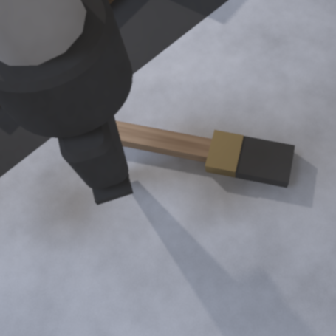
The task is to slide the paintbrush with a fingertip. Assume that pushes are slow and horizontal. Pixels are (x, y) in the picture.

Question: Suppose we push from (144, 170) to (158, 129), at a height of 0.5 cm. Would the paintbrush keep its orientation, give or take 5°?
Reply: No.
